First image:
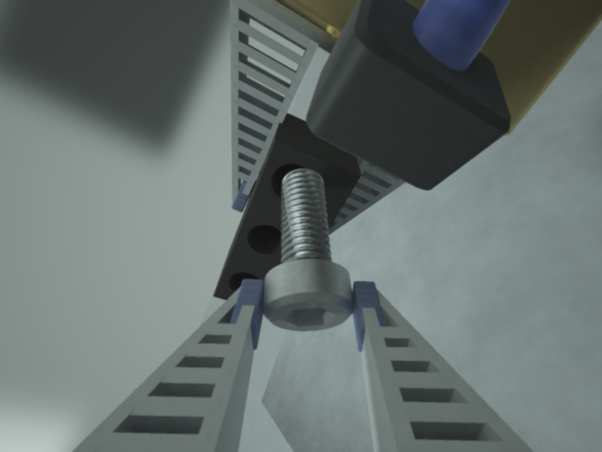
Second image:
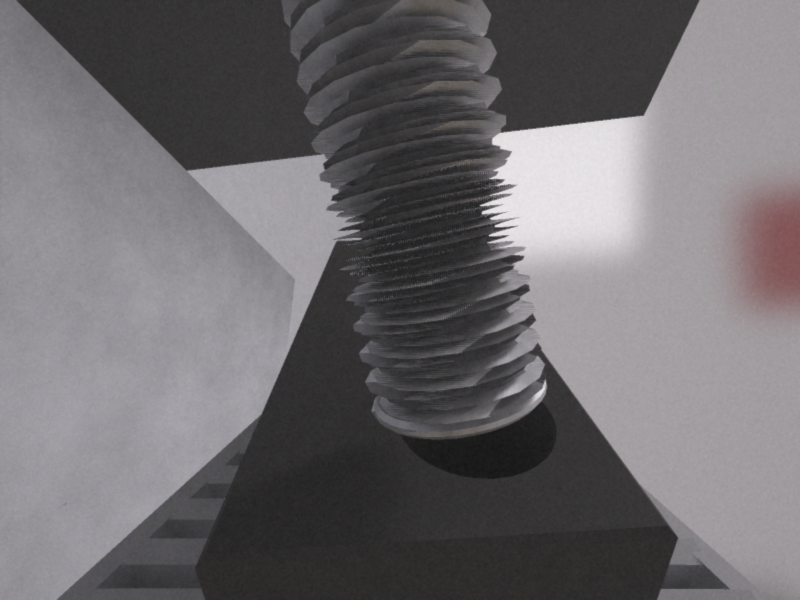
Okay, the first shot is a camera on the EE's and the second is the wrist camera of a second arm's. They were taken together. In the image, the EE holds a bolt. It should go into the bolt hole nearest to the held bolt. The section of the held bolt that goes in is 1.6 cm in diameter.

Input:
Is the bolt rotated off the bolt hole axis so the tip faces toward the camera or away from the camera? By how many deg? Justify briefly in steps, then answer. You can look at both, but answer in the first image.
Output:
Tip at (302, 183)
50 mm back along its center line: (309, 313)
If it were straight, that would be at (297, 280)
The difference has a component of 38.7 px away from the camera
At about 2.68 px/mm, that's 38.7 / 2.68 = 14.4 mm
Its back end leans asin(14.4 / 50) = 17° that way, so its tip points toward the camera
So: toward, 17°
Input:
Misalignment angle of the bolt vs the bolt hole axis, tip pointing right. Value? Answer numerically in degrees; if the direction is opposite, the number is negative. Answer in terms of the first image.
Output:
-5
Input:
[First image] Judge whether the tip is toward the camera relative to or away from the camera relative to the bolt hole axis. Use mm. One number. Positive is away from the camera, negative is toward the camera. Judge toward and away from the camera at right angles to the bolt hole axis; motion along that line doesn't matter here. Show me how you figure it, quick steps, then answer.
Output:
The first image: tip at (302, 183), bolt hole at (292, 183)
The second image: tip at (458, 396), bolt hole at (474, 416)
Let g be the gap along the axis, d the offset away from the first image's camera, and s the offset to the right in the first image
s ≈ 4.1 mm
In the first image it looks -0.5 mm out along the axis: 0.46 g + 0.89 d - 0.03 s = -0.5
In the second image it looks 1.6 mm out along the axis: 0.78 g + 0.53 d - 0.34 s = 1.6
Solving: g = 6.4 mm, d = -3.7 mm
So: -3.7
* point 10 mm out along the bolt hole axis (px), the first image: (290, 195)
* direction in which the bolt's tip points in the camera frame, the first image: [-0.04, -0.78, 0.62]
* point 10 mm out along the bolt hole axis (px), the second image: (479, 334)
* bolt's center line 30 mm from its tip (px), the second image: (391, 49)
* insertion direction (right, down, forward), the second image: [0.01, 0.93, 0.37]
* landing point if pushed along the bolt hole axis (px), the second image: (456, 449)
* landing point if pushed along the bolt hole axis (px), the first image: (303, 176)
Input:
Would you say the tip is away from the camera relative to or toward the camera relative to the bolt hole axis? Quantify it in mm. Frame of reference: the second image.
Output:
toward, 5.2 mm
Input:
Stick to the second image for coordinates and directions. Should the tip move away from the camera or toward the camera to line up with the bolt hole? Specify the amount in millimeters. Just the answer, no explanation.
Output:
away, 5.2 mm
